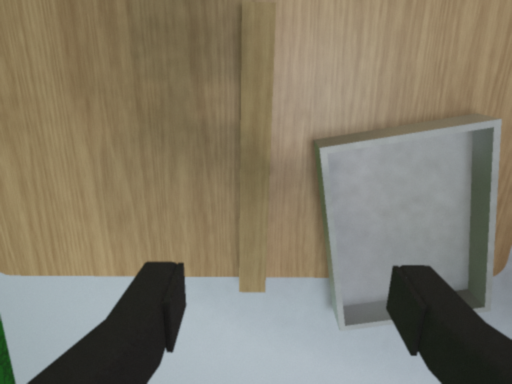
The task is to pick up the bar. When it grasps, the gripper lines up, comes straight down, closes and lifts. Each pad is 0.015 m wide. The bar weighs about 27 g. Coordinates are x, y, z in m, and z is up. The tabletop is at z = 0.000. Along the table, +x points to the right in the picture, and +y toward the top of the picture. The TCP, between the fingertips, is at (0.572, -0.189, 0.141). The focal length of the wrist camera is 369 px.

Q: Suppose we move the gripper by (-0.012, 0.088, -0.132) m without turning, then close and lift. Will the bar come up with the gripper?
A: Yes

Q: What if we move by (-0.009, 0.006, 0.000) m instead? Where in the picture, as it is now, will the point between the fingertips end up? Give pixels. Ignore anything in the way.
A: (257, 268)

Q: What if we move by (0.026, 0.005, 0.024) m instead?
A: (412, 328)
